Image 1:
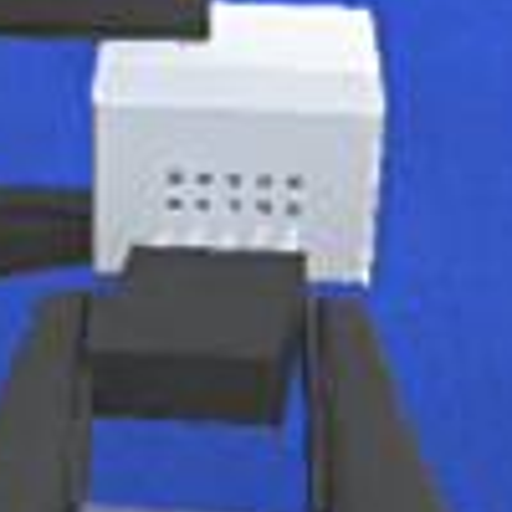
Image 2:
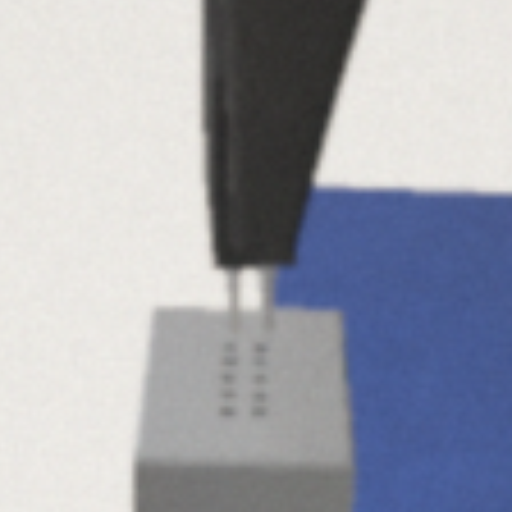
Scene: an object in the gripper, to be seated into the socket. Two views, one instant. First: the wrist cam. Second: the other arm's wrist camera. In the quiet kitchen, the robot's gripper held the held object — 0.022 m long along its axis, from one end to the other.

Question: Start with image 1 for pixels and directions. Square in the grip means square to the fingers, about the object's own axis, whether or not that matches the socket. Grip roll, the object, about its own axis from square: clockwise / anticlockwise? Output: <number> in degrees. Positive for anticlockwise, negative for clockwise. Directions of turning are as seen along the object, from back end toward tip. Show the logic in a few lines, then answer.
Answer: Across its tip, its midline runs from (169, 237) to (300, 242)
Square in the fingers, that would run from (169, 231) to (300, 247)
So it's rolled about 5° anticlockwise
Final answer: 5
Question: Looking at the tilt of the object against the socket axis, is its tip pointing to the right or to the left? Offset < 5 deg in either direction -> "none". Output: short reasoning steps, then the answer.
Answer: Tip at (234, 239)
20 mm back along its center line: (189, 369)
If it were straight, that would be at (233, 374)
The difference has a component of 44.0 px to the left
At about 13.94 px/mm, that's 44.0 / 13.94 = 3.2 mm
Its back end leans asin(3.2 / 20) = 9° that way, so its tip points to the right
Final answer: right
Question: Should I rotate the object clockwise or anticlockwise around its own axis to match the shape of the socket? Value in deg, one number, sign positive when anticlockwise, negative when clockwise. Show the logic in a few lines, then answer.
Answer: Across its tip, its midline runs from (169, 237) to (300, 242)
Matched to the socket, that would run from (169, 231) to (300, 247)
So it's rolled about 5° anticlockwise
Final answer: -5
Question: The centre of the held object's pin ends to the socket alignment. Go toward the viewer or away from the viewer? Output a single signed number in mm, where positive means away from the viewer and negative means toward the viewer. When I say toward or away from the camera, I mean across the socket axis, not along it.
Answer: 0.1
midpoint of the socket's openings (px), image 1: (234, 194)
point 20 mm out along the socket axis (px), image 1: (232, 316)
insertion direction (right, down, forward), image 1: [0.01, -0.53, 0.85]
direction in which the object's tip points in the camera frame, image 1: [0.17, -0.51, 0.84]
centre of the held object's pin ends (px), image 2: (246, 289)
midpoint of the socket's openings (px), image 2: (245, 378)
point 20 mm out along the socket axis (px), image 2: (250, 144)
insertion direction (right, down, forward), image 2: [-0.02, 0.80, 0.60]
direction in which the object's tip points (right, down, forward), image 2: [-0.02, 0.70, 0.72]
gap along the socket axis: 8.1 mm
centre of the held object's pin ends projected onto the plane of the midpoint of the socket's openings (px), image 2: (244, 377)
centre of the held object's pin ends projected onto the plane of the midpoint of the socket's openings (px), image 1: (234, 194)
